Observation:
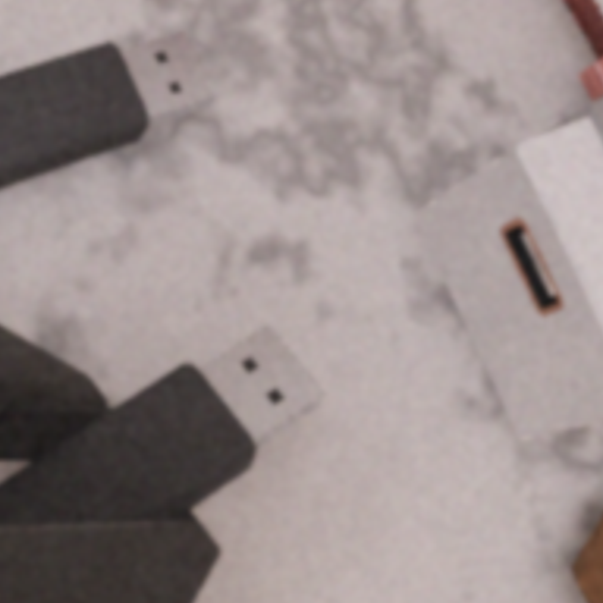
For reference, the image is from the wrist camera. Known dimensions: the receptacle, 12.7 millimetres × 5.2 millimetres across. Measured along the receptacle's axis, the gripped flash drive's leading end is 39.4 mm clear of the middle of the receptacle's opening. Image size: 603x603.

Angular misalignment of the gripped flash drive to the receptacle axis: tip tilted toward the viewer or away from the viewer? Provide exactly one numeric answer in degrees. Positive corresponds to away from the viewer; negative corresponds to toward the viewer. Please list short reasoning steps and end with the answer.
Tip at (294, 365)
30 mm back along its center line: (104, 491)
If it were straight, that would be at (89, 464)
The difference has a component of 1.3 px away from the viewer
At about 1.77 px/mm, that's 1.3 / 1.77 = 0.7 mm
Its tail end leans asin(0.7 / 30) = 1° that way, so its tip points toward the viewer
So: -1
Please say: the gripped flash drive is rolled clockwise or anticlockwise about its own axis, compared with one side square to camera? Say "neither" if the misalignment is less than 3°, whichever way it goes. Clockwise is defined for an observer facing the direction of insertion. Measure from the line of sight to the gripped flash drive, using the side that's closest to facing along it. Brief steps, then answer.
Across its tip, its midline runs from (266, 330) to (323, 400)
Square to the camera, that would run from (269, 326) to (320, 403)
So it's rolled about 15° anticlockwise
So: anticlockwise
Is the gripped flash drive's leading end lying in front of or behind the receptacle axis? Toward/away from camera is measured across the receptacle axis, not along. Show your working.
Tip at (294, 365), receptacle at (531, 267)
Gap along the axis ≈ 39.4 mm
Pushed straight in, it lands at (520, 259)
Its miss has a component of 6.5 px away from the viewer
Scale that way ≈ 4.01 px/mm
Offset = 6.5 / 4.01 = 1.6 mm
So: behind
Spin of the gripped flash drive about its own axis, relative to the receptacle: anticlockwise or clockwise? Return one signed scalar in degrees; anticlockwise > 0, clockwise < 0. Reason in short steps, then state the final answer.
Across its tip, its midline runs from (266, 330) to (323, 400)
Matched to the receptacle, that would run from (269, 326) to (319, 404)
So it's rolled about 17° anticlockwise
So: 17
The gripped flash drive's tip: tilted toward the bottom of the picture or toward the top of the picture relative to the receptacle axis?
up
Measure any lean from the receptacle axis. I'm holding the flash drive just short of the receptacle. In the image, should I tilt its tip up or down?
Down
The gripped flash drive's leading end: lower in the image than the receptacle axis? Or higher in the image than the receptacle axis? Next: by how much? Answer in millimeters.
1.7 mm higher
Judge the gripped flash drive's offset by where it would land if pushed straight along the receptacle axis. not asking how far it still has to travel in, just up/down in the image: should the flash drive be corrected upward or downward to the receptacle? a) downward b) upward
a
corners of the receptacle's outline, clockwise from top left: (503, 232), (521, 222), (560, 303), (540, 311)
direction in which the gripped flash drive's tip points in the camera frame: [0.78, -0.55, 0.30]
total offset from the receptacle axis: 2.3 mm
